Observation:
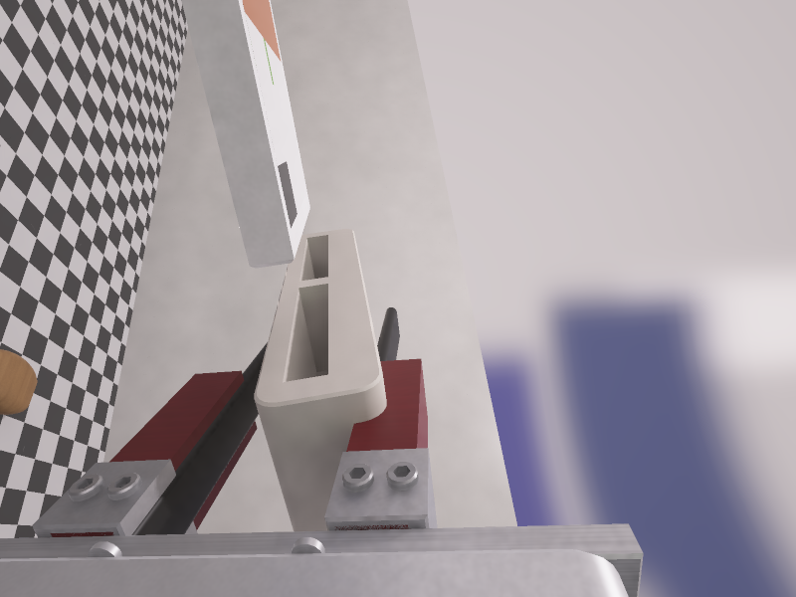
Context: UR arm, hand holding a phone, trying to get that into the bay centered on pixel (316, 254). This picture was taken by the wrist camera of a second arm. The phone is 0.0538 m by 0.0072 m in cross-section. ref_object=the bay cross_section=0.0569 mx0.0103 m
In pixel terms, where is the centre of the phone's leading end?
[288, 232]

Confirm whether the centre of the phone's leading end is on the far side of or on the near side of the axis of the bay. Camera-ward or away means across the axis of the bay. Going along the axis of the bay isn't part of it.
near side

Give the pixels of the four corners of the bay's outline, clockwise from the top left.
[306, 237], [328, 234], [328, 276], [299, 281]

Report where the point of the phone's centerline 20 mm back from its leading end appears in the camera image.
[267, 135]

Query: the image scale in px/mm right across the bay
2.4

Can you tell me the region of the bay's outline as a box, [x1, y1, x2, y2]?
[299, 234, 328, 281]

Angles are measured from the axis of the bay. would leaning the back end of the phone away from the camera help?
no

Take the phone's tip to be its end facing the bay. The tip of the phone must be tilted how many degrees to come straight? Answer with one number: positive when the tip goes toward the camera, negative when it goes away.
-3°

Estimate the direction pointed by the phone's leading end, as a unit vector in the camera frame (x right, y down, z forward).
[0.12, 0.92, 0.37]

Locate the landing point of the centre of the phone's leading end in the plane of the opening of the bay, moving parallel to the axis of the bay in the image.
[314, 354]

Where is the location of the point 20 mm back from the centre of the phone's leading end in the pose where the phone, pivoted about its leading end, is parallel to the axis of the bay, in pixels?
[267, 135]

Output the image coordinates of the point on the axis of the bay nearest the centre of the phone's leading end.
[301, 178]

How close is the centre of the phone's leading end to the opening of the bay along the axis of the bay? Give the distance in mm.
31.0 mm

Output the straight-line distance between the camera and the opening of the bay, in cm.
18.7 cm

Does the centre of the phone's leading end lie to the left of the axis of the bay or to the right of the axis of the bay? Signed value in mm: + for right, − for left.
-6.4

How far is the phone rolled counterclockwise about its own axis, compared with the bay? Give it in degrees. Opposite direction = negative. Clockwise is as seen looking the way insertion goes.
0
